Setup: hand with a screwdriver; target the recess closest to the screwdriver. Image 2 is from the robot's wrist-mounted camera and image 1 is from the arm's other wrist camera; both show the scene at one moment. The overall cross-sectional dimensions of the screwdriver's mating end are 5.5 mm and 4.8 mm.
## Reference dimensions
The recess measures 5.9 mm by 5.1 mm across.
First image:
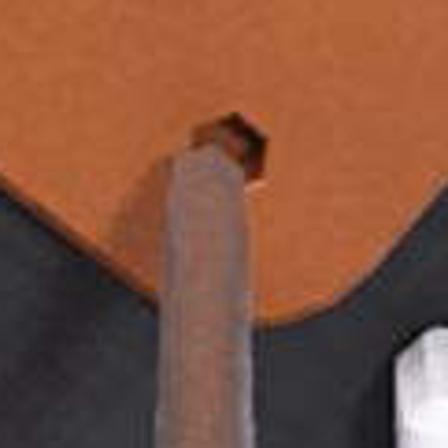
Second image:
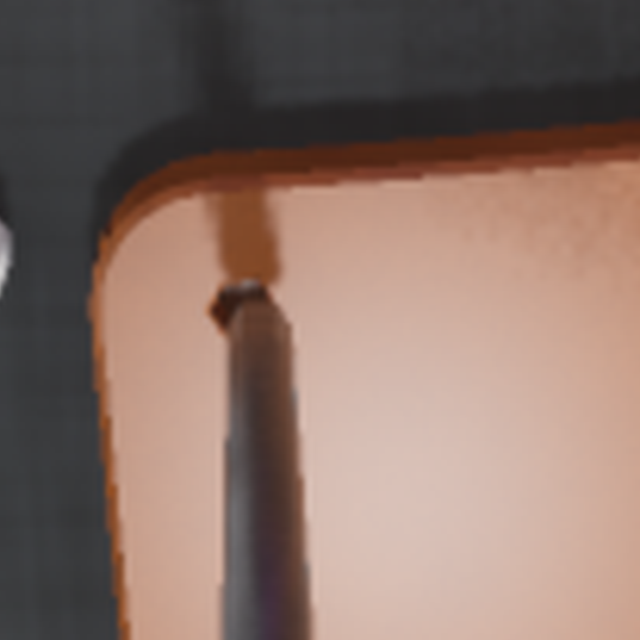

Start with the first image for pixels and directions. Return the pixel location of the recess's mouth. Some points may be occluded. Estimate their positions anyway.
(228, 156)
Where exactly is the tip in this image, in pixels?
(205, 180)
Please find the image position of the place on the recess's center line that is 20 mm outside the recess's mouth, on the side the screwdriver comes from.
(229, 258)
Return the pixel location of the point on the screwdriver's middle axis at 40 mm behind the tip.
(204, 417)
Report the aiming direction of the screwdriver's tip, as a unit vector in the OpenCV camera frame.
[0.00, -0.21, 0.98]
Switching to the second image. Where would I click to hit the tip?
(259, 325)
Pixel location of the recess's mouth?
(242, 309)
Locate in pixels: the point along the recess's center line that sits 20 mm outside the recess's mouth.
(242, 387)
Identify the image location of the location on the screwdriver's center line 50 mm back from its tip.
(266, 575)
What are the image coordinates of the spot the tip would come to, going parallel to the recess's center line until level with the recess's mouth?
(259, 302)
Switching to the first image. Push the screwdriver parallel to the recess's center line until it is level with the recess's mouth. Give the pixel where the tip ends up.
(206, 149)
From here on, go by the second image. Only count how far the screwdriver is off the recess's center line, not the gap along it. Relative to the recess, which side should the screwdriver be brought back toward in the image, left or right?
Left
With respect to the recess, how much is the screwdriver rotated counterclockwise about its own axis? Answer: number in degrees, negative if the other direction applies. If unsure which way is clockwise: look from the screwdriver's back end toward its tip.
-4
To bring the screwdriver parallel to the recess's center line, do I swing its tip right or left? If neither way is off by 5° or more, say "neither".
neither
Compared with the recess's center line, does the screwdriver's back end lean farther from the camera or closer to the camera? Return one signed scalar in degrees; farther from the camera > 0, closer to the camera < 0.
0
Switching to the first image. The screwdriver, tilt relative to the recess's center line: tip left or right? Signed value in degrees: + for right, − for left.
0
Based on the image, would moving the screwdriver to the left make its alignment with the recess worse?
Yes
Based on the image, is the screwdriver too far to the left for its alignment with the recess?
Yes
